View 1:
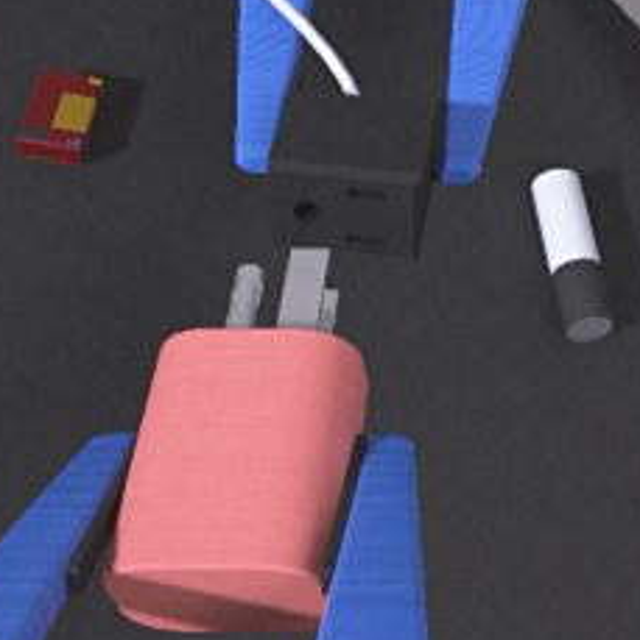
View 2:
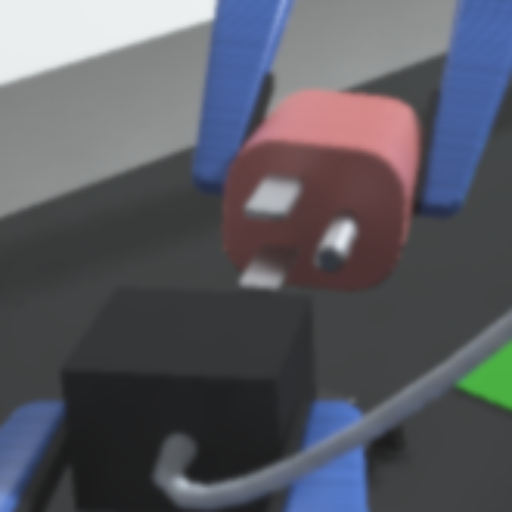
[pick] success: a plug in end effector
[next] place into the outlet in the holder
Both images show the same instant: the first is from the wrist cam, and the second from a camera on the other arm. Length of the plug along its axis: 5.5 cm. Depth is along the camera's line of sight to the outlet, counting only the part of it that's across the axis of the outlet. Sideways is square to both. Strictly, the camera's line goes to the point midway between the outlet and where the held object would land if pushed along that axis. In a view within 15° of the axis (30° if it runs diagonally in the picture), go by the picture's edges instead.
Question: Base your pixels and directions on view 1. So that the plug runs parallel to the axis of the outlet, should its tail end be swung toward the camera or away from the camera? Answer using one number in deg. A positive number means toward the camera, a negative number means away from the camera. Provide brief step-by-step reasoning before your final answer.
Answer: Tip at (286, 270)
50 mm back along its center line: (230, 564)
If it were straight, that would be at (207, 537)
The difference has a component of 26.5 px away from the camera
At about 3.67 px/mm, that's 26.5 / 3.67 = 7.2 mm
Its tail end leans asin(7.2 / 50) = 8° that way, so its tip points toward the camera
=> 8
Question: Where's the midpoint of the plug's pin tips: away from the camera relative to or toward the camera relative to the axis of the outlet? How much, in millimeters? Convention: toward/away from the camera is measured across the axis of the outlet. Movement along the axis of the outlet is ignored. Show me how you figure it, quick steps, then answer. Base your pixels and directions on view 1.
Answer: View 1: tip at (286, 270), outlet at (339, 215)
View 2: tip at (292, 256), outlet at (226, 353)
Let g be the gap along the axis, d the offset away from view 1's camera, and s the offset to the right in view 1
s ≈ -6.4 mm
In view 1 it looks 11.2 mm out along the axis: 0.73 g + 0.69 d + 0.01 s = 11.2
In view 2 it looks 17.5 mm out along the axis: 0.6 g - 0.63 d - 0.48 s = 17.5
Solving: g = 19.5 mm, d = -4.3 mm
=> Toward, 4.3 mm
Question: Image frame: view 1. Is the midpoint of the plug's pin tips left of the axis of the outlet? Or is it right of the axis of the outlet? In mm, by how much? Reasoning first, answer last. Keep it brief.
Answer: Tip at (286, 270), outlet at (339, 215)
Gap along the axis ≈ 19.4 mm
Pushed straight in, it lands at (309, 191)
Its miss has a component of 34.8 px left
Scale that way ≈ 5.44 px/mm
Offset = 34.8 / 5.44 = 6.4 mm
=> Left, 6.4 mm
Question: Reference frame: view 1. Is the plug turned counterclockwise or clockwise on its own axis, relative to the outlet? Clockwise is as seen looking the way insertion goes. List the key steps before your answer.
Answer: Across its tip, its midline runs from (238, 270) to (334, 270)
Matched to the outlet, that would run from (238, 267) to (334, 273)
So it's rolled about 5° counterclockwise
=> Counterclockwise
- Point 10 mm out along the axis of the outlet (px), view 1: (329, 254)
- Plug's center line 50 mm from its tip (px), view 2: (341, 164)
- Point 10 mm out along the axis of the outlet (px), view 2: (245, 316)
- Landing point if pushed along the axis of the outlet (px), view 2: (261, 323)
